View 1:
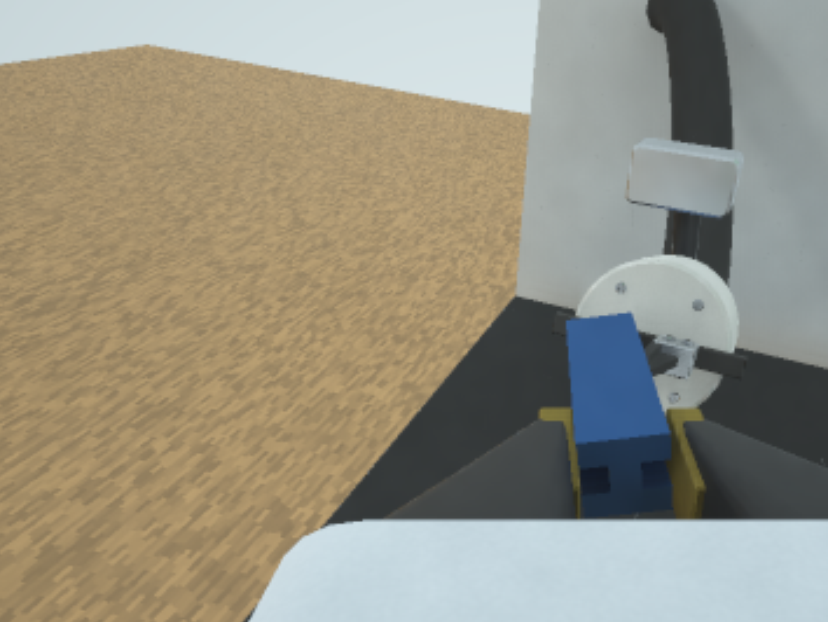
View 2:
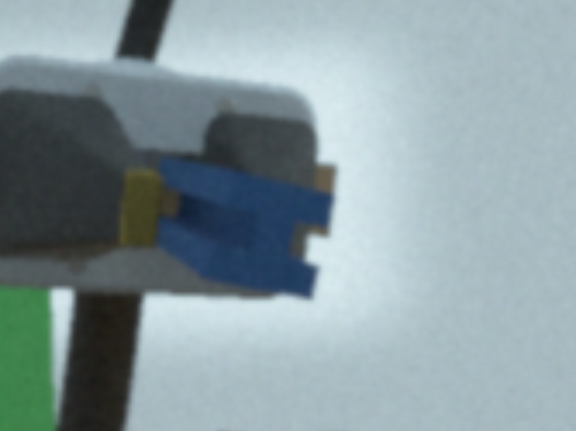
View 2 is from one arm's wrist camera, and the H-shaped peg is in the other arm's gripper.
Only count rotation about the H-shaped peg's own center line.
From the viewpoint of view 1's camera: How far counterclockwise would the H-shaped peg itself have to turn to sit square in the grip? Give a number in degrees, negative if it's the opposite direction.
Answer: -8
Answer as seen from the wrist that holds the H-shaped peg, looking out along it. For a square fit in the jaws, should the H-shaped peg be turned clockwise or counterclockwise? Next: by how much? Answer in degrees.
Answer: 8 deg clockwise
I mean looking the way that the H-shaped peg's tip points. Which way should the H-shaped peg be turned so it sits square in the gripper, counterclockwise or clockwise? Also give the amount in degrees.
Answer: 8 deg clockwise
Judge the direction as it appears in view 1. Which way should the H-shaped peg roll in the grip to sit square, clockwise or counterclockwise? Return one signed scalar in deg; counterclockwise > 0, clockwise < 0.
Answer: -8
